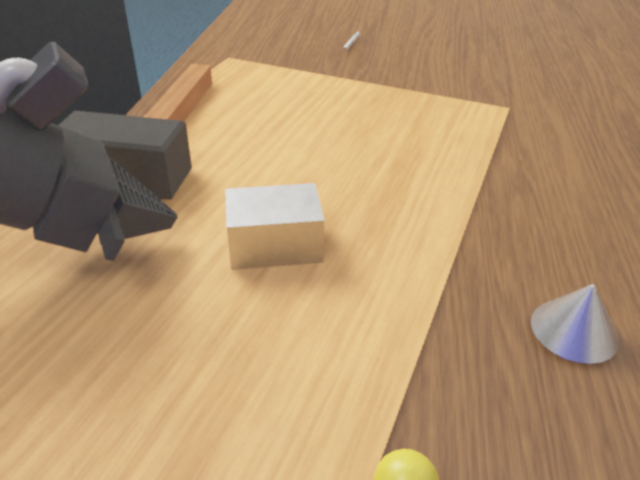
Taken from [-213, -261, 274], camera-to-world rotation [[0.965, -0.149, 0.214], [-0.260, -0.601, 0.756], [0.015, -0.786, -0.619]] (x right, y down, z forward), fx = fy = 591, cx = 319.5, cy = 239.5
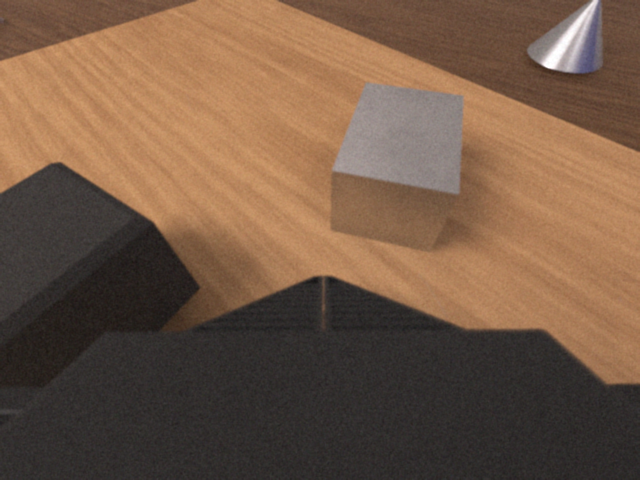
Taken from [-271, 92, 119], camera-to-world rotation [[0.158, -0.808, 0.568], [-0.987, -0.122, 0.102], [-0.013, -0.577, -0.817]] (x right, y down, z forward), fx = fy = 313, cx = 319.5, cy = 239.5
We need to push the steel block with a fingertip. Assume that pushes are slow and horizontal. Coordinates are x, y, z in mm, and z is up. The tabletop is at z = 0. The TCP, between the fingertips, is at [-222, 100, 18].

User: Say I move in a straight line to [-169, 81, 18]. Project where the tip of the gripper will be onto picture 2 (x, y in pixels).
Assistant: [382, 187]

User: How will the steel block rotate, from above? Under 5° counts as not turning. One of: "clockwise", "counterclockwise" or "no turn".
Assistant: no turn

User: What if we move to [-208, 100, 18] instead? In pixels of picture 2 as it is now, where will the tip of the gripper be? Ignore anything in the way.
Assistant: [328, 256]

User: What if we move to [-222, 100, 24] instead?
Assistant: [323, 281]

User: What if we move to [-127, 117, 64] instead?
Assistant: [317, 27]
